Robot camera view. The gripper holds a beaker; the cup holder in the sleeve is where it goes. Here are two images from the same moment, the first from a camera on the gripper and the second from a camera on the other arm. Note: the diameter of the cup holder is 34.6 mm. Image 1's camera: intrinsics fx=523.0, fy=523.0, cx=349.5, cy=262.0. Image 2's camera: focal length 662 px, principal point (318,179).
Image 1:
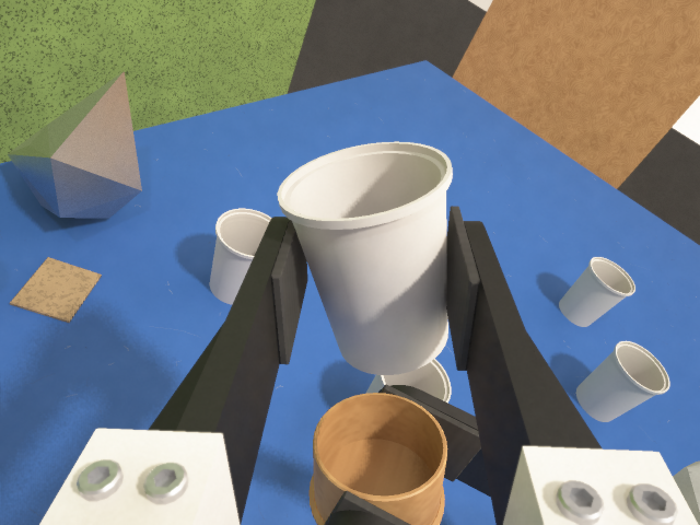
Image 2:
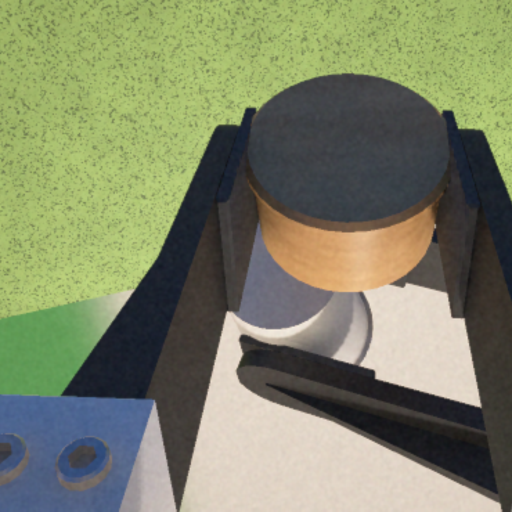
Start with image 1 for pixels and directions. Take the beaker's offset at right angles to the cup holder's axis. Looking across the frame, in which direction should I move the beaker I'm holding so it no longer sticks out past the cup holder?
To the left.
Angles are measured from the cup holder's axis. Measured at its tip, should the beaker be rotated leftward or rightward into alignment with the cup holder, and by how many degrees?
Leftward, 11.1°
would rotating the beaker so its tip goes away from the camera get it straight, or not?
no
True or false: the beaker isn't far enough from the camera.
False
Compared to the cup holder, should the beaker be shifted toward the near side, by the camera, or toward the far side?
Toward the near side, 16.4 mm.
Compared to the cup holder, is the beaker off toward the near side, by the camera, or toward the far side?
Toward the far side, 16.4 mm.
